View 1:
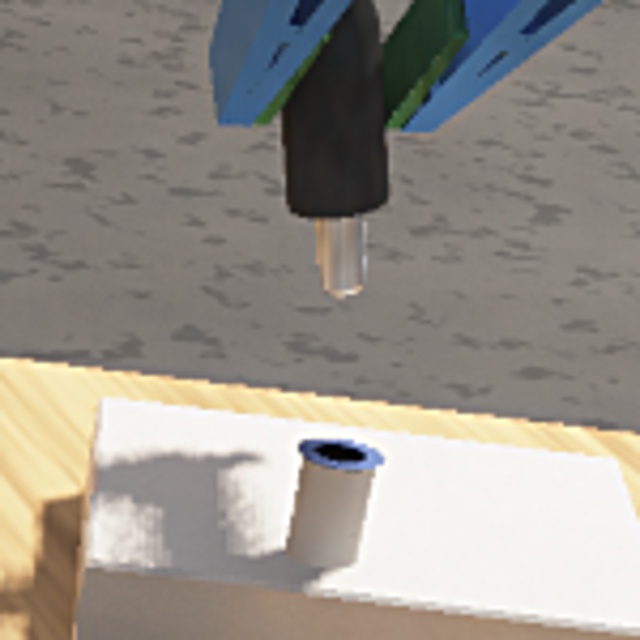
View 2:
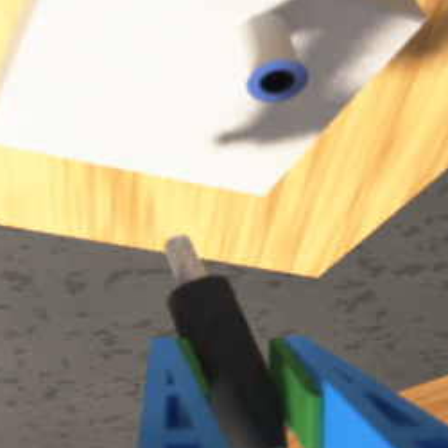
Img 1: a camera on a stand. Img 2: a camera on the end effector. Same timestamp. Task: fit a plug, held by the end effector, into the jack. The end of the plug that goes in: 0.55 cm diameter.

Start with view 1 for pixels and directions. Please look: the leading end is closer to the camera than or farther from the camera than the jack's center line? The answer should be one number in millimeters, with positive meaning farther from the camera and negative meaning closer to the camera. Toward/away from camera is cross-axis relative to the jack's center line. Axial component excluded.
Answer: 39
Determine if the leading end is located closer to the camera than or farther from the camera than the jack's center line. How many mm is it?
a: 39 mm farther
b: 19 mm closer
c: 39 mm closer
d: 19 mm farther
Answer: a
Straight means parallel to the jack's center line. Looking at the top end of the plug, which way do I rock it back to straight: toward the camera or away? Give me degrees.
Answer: Away from the camera, 5°
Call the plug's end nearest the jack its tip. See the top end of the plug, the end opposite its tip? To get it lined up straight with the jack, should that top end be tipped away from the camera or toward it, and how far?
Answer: Away from the camera, 5 degrees.
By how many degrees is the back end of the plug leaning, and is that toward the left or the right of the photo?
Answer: 13°, toward the left.
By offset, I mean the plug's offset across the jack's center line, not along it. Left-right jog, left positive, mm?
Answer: -3 mm
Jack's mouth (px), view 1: (340, 453)
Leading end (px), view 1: (344, 289)
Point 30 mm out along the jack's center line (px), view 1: (392, 185)
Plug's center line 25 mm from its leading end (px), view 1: (330, 85)
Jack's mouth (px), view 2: (276, 81)
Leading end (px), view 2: (175, 239)
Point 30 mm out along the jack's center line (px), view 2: (324, 248)
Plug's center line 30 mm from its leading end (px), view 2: (241, 398)
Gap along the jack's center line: 7 mm
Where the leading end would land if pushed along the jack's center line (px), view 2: (171, 208)
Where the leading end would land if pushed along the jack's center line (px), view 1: (333, 344)
